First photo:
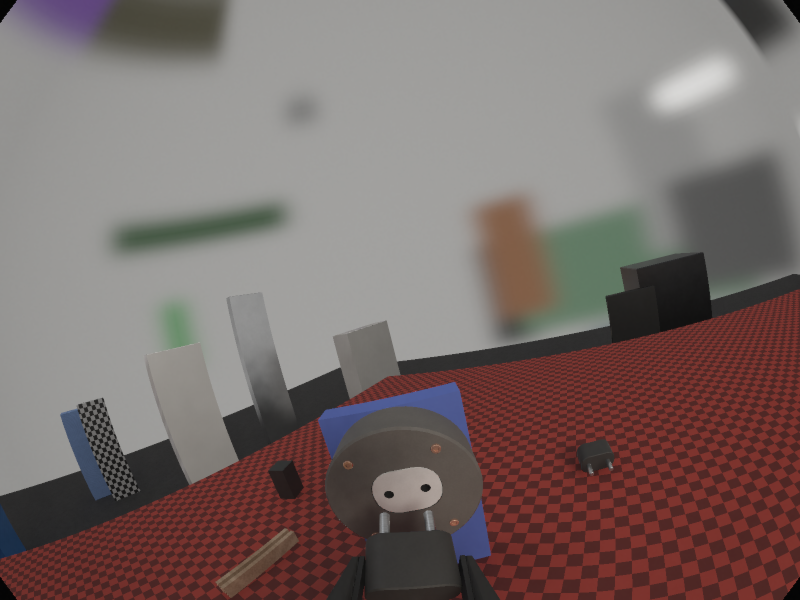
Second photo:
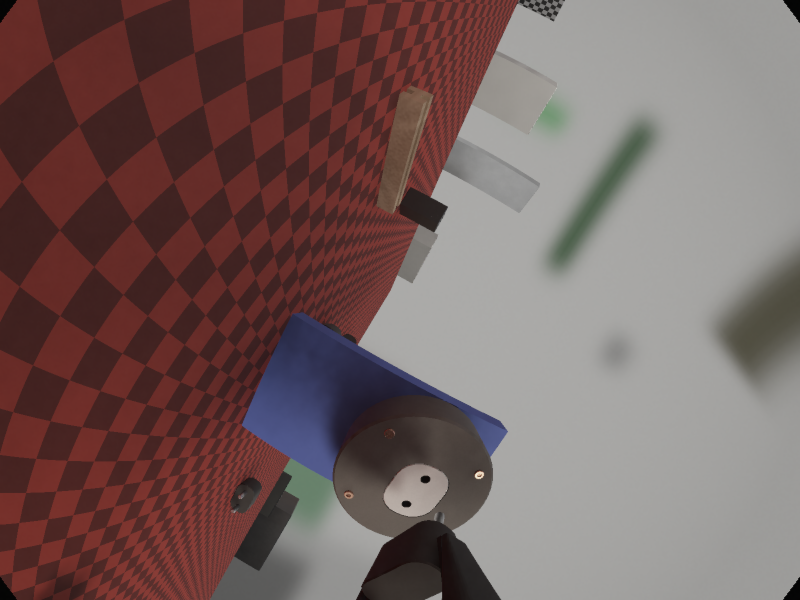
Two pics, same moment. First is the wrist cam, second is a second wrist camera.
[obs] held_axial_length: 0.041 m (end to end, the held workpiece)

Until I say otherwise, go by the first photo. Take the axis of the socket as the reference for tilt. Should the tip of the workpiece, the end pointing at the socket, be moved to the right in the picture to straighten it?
Yes
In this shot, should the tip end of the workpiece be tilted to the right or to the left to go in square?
It should be tilted to the right.
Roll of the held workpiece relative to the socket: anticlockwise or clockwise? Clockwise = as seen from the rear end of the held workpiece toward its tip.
clockwise
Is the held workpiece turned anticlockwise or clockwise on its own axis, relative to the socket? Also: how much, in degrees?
clockwise, 13.6°
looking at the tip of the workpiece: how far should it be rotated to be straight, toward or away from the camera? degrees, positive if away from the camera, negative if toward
+13.2°
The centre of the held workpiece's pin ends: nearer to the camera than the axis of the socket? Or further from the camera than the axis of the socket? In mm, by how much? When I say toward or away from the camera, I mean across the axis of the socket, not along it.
nearer, 5 mm
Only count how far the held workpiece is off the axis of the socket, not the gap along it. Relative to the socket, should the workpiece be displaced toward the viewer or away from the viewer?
Away from the viewer
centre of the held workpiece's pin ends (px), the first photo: [406, 513]
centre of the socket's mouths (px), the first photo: [407, 491]
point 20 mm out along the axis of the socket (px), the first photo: [407, 515]
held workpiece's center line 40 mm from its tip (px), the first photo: [413, 594]
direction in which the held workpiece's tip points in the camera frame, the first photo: [-0.05, -0.23, 0.97]
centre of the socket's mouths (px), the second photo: [415, 492]
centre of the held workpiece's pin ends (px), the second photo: [424, 525]
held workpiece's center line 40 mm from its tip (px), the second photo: [403, 585]
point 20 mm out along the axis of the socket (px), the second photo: [416, 516]
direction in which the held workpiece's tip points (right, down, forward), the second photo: [0.24, 0.10, 0.97]
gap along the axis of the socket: 24 mm
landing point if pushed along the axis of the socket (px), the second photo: [422, 496]
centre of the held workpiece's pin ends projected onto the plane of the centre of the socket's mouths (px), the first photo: [406, 484]
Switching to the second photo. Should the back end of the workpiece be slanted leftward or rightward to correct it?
It should be slanted rightward.
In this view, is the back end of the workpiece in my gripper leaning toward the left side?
Yes
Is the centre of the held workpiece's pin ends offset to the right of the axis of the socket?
yes
